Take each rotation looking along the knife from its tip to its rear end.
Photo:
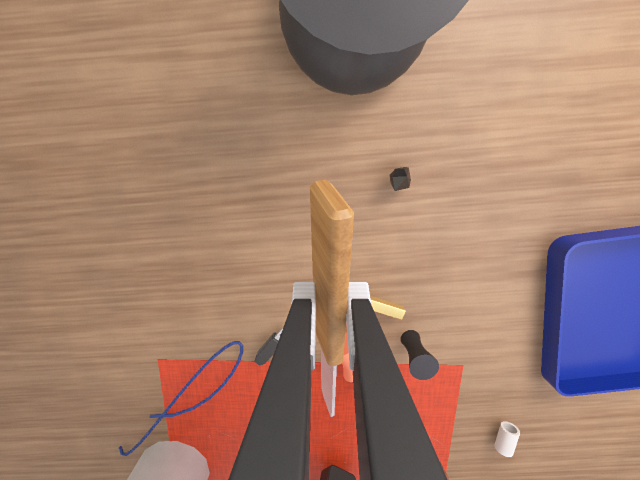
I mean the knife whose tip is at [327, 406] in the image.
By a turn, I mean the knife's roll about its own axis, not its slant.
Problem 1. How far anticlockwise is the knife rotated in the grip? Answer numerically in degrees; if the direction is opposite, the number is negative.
-20
